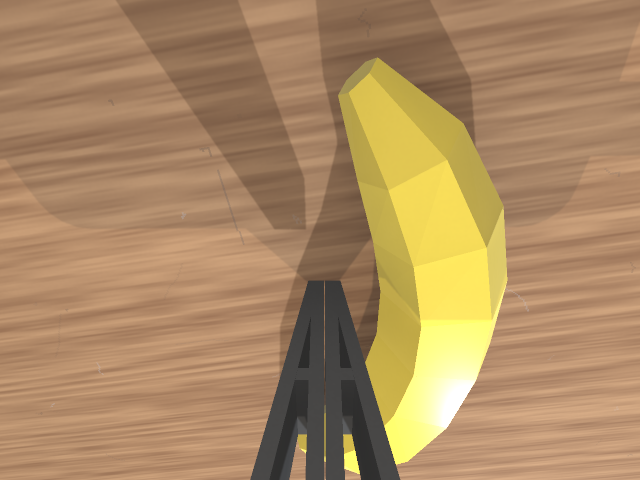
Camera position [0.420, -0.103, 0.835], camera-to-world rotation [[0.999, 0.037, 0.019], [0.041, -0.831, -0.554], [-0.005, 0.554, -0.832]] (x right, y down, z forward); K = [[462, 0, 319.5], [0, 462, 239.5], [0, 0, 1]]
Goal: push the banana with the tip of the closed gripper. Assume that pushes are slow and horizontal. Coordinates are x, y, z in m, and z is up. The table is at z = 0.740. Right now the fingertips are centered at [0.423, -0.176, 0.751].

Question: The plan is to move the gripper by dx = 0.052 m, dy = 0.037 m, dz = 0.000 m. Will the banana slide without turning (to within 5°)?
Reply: No.
